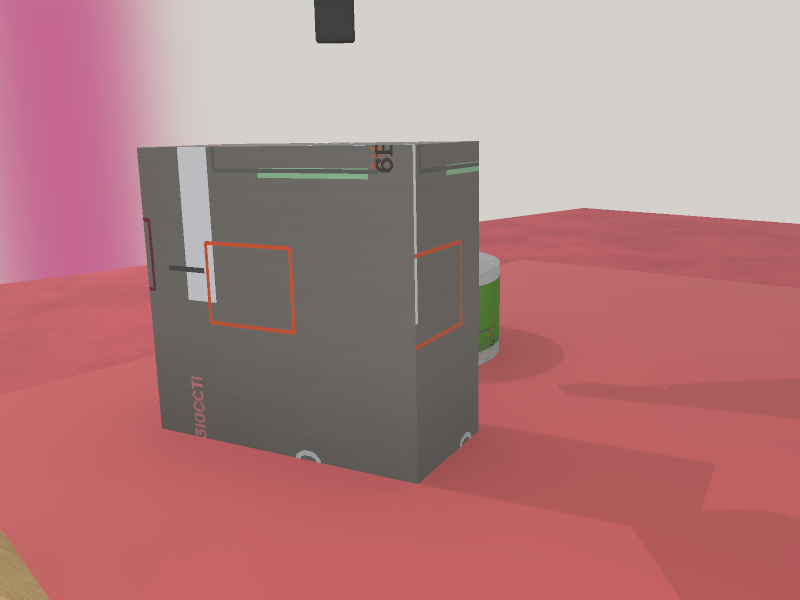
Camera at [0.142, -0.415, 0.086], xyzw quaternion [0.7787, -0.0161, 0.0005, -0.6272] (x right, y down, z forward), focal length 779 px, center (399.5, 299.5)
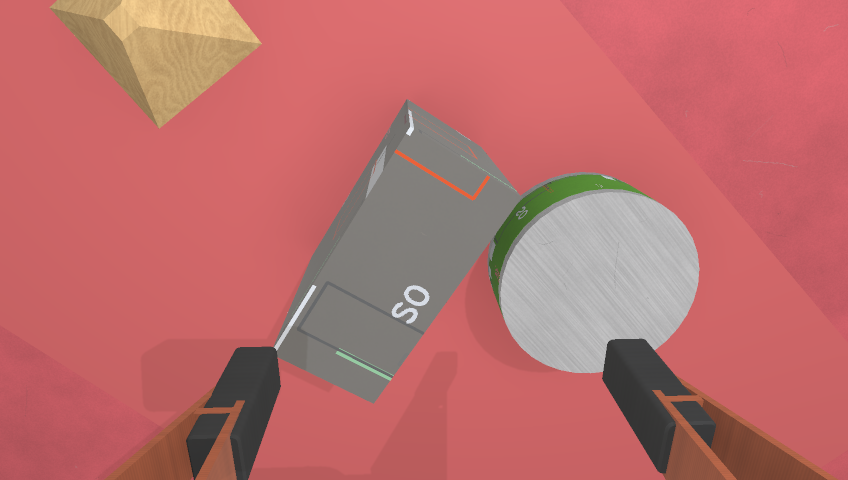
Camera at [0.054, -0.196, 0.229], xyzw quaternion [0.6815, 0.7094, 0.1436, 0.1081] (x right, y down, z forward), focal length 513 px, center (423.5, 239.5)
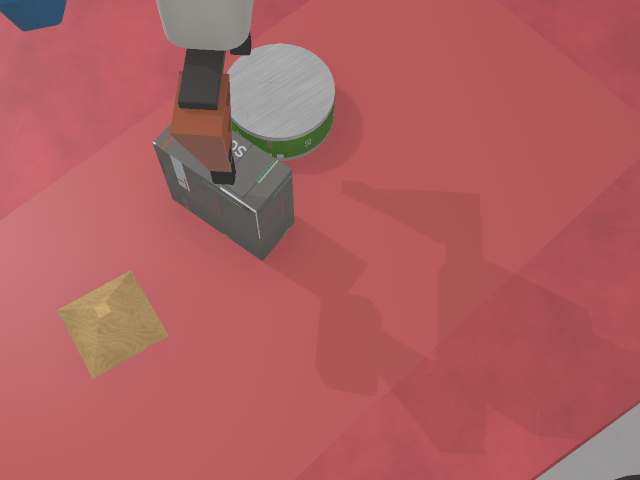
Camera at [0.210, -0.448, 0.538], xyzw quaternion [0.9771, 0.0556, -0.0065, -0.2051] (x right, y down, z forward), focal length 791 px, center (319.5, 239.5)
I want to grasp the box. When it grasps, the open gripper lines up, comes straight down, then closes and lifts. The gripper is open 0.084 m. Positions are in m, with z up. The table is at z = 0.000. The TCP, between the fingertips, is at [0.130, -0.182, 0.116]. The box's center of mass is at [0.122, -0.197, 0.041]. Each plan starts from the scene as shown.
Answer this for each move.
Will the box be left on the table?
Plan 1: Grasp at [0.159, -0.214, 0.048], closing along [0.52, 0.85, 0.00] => No
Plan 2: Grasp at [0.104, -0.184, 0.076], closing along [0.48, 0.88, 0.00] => No
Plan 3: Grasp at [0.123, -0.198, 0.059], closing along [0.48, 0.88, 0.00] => No
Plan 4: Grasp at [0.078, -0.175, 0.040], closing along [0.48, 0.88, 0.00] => Yes
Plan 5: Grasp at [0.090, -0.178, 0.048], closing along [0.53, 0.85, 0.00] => No
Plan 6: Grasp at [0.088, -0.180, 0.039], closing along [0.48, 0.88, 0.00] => No
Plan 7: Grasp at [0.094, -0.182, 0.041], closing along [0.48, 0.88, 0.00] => No
